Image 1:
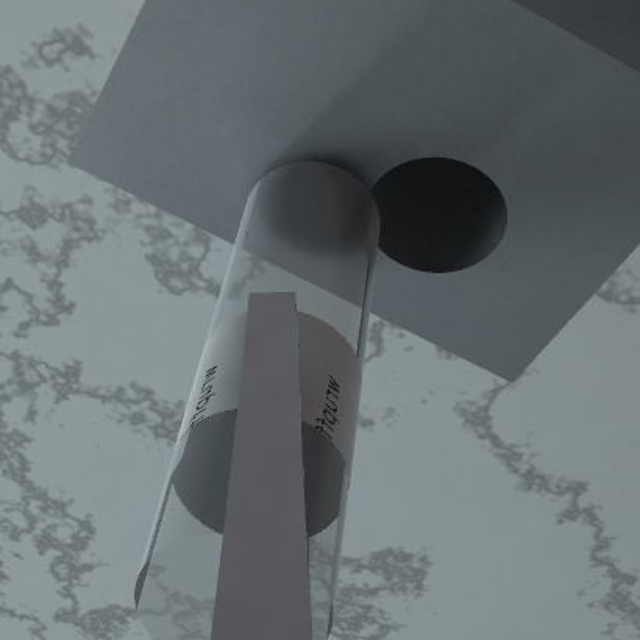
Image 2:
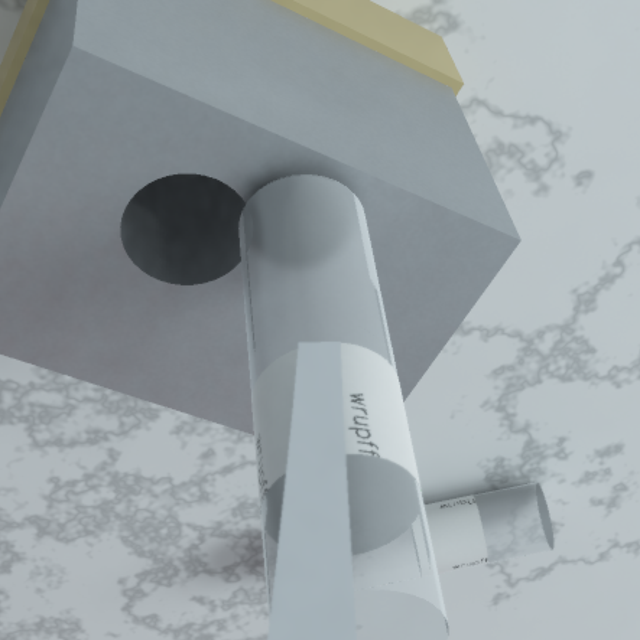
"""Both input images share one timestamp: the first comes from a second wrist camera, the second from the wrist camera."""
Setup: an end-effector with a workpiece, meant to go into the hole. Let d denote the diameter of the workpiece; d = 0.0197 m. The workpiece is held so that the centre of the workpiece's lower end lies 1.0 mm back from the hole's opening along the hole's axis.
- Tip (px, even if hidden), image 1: [312, 218]
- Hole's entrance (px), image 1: [435, 216]
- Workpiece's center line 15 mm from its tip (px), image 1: [301, 274]
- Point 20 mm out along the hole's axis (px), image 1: [428, 305]
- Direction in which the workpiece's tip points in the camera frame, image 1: [0.10, -0.55, 0.83]
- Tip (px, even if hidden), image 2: [301, 222]
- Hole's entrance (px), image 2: [187, 231]
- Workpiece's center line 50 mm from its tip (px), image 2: [335, 466]
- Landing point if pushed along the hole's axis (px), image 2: [301, 219]
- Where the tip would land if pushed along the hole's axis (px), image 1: [313, 214]
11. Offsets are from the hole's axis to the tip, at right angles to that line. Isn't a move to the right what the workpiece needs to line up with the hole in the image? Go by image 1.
Yes
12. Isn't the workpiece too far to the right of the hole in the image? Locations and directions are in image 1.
No
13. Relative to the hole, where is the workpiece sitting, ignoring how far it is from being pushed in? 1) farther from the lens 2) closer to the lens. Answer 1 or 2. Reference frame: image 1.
1
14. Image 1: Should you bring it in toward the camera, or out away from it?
In toward the camera
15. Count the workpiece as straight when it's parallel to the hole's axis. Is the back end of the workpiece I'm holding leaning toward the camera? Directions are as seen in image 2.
No.
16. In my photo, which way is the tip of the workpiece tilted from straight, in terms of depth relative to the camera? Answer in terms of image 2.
Toward the camera
